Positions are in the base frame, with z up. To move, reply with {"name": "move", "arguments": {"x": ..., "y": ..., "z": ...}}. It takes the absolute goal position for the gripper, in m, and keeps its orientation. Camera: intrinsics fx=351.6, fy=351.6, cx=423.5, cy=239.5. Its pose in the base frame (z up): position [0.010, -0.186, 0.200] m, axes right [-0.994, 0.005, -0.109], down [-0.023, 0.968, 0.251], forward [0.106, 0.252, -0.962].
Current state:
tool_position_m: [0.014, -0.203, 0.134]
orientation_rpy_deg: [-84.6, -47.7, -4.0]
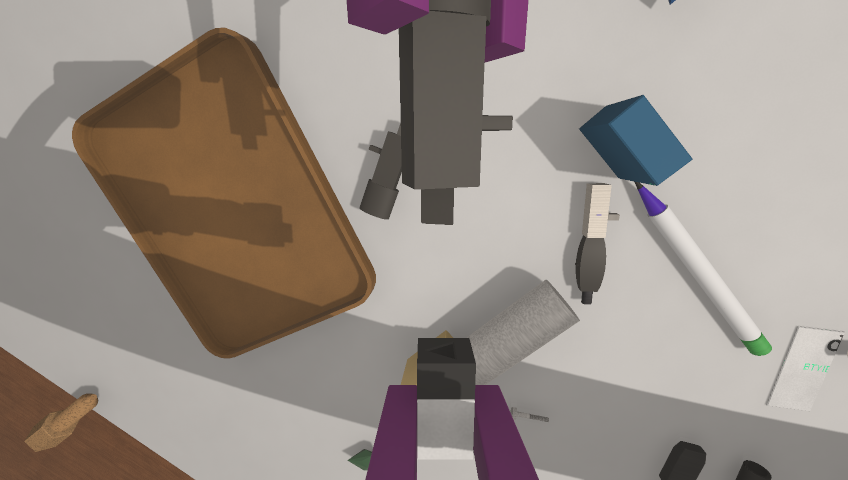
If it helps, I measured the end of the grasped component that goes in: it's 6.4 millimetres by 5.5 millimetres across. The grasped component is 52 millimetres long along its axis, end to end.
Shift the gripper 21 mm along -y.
{"name": "move", "arguments": {"x": 0.014, "y": -0.224, "z": 0.134}}
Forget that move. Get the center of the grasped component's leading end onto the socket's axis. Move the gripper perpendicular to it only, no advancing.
{"name": "move", "arguments": {"x": 0.013, "y": -0.203, "z": 0.131}}
